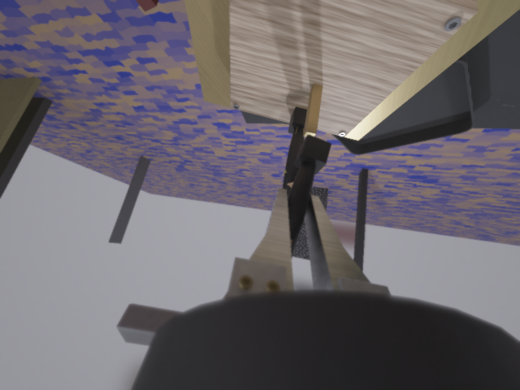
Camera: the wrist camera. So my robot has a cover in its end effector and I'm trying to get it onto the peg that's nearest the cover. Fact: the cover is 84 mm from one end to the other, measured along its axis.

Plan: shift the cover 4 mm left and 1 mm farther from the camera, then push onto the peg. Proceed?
Not yet. Swing the cover's back end 8° right and 8° farther from the camera, pivoting on its leading end. Then make that move, and push it straight on.

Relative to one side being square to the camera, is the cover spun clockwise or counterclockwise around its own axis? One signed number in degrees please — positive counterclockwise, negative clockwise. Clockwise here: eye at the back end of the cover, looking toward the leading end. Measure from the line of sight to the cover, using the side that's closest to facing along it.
-13

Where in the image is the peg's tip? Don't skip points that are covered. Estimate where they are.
(309, 135)

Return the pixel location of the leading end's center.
(314, 145)

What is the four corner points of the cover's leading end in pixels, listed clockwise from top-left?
(308, 133), (332, 143), (321, 156), (299, 147)

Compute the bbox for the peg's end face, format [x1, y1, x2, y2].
[304, 131, 315, 138]

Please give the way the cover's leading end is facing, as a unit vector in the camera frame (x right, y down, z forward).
[0.34, -0.88, 0.34]

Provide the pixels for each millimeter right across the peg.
1.6

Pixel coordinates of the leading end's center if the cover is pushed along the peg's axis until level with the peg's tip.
(316, 134)
